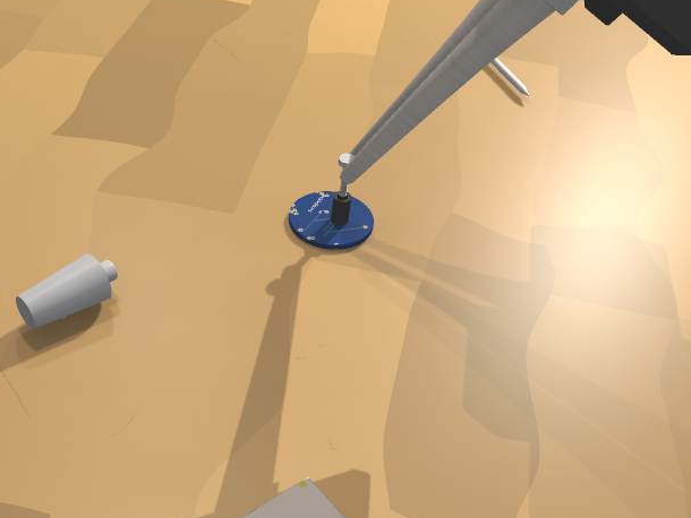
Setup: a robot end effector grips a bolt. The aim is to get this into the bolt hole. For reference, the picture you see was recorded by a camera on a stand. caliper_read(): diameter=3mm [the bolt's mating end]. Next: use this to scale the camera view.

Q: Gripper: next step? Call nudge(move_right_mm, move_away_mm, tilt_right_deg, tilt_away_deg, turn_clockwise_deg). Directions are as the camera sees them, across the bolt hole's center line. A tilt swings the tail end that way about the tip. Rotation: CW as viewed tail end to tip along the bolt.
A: nudge(0.0, 0.0, 0, 0, 0)
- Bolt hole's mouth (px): [342, 196]
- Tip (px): [342, 195]
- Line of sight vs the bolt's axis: 53°
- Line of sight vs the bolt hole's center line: 52°
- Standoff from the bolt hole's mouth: 0.8 mm
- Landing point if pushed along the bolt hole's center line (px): [342, 196]
